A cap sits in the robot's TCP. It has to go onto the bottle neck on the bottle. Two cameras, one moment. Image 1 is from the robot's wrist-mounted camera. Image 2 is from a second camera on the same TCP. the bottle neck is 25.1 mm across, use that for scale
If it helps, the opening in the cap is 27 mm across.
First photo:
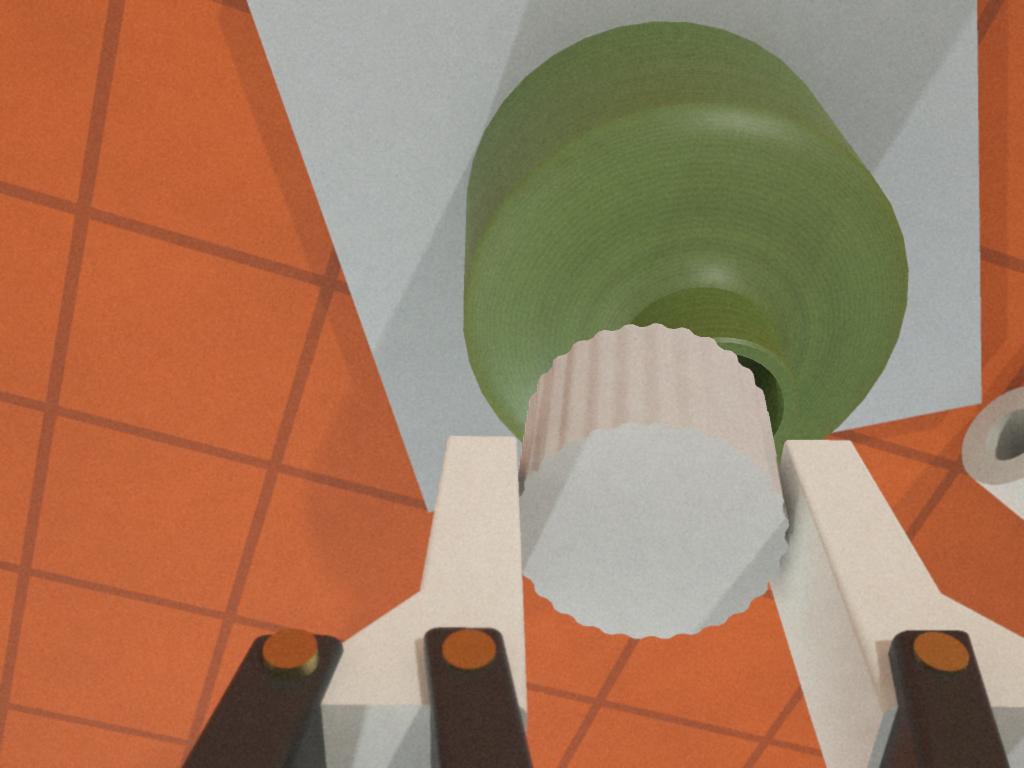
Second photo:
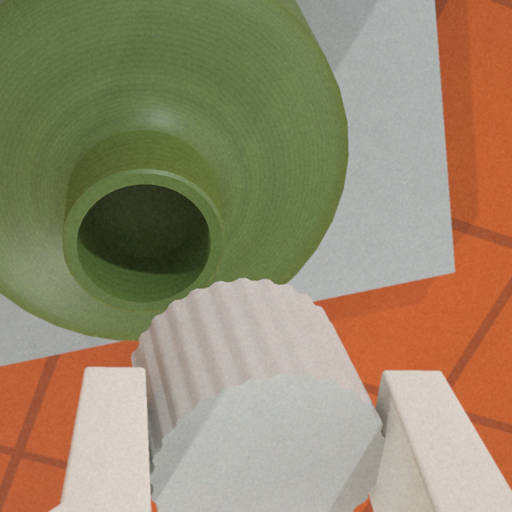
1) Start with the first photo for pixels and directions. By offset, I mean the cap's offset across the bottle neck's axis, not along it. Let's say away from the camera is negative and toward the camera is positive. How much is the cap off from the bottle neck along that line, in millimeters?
+13.3 mm
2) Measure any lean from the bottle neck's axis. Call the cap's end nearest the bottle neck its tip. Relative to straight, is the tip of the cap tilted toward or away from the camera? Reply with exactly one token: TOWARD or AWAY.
AWAY
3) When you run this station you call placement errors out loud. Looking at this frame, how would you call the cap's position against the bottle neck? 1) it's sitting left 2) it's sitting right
1
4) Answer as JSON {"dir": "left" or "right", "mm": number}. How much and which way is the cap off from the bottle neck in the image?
{"dir": "left", "mm": 9.2}
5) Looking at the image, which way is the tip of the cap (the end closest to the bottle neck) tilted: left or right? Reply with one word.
right
